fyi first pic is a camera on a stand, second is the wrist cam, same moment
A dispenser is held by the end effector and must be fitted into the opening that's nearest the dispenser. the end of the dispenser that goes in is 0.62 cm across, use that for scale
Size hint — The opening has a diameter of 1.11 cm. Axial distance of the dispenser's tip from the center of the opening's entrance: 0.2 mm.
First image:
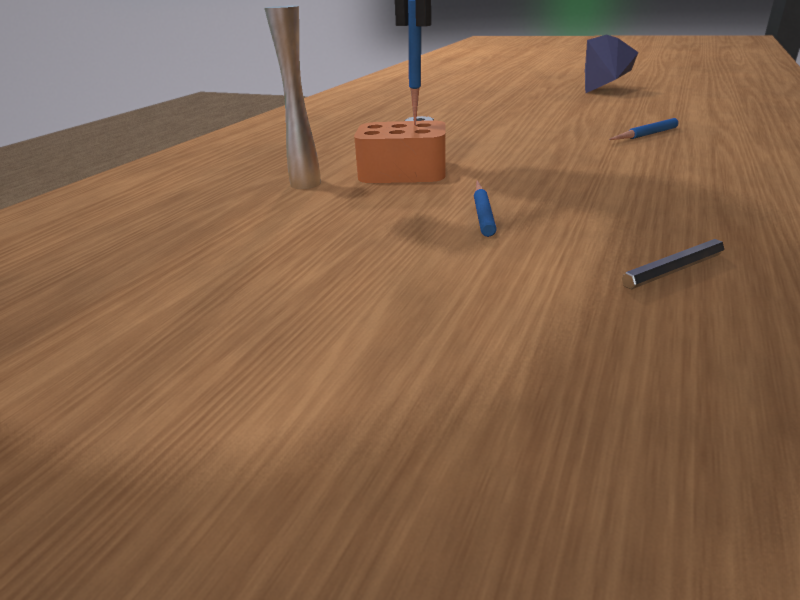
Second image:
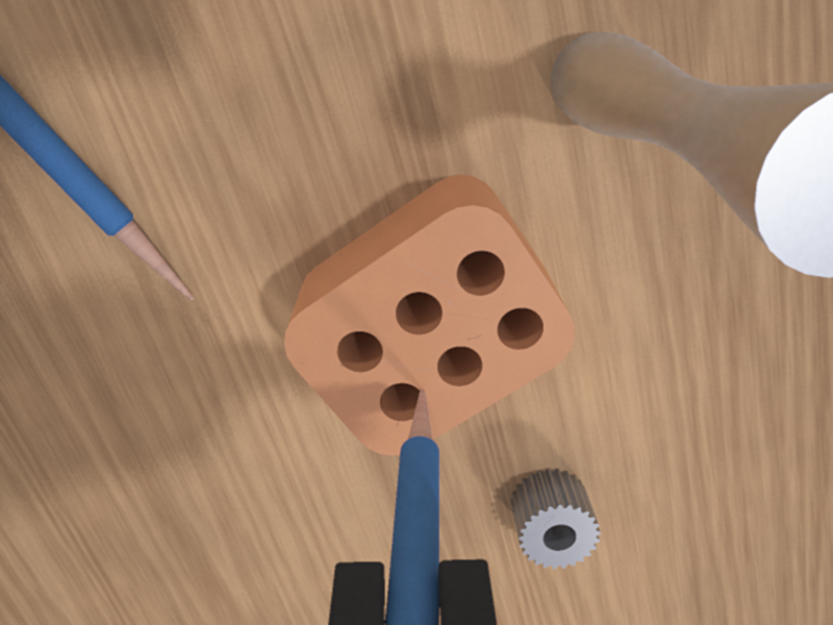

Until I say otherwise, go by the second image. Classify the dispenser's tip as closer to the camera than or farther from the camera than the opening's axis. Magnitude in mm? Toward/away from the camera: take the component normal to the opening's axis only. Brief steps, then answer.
The second image: tip at x=422, y=391, opening at x=402, y=402
The first image: tip at x=415, y=125, opening at x=423, y=125
Let g be the gap along the axis, d the offset away from the second image's camera, and s the offset to the right in the second image
s ≈ 5.1 mm
In the second image it looks -2.7 mm out along the axis: 0.52 g + 0.86 d - 0.02 s = -2.7
In the first image it looks 0.3 mm out along the axis: 0.97 g + 0.19 d + 0.14 s = 0.3
Solving: g = 0.2 mm, d = -3.1 mm
=> closer, 3.1 mm
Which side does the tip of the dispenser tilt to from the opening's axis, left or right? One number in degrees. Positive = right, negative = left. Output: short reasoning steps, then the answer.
Tip at x=422, y=391
50 mm back along its center line: x=416, y=528
If it were straight, that would be at x=429, y=531
The difference has a component of 13.3 px left
At about 5.53 px/mm, that's 13.3 / 5.53 = 2.4 mm
Its rear end leans asin(2.4 / 50) = 3° that way, so its tip points right
=> 3
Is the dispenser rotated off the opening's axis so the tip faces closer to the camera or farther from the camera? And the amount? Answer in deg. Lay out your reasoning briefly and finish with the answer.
If it were straight, the dispenser would be seen about 30° from end-on
It's seen about 30° from end-on
Its rear end leans 30 - 30 = 0°
=> 0°
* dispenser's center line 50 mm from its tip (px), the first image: x=414, y=48
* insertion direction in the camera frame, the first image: [0.05, 0.86, 0.51]
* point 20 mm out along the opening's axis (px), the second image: x=401, y=449
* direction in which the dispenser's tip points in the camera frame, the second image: [0.03, -0.39, 0.92]
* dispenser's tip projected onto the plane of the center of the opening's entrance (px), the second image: x=422, y=391
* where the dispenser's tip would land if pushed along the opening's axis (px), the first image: x=415, y=125
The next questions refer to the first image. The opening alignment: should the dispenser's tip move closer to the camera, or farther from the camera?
closer
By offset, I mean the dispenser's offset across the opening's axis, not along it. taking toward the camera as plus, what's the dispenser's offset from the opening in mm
-0.6 mm
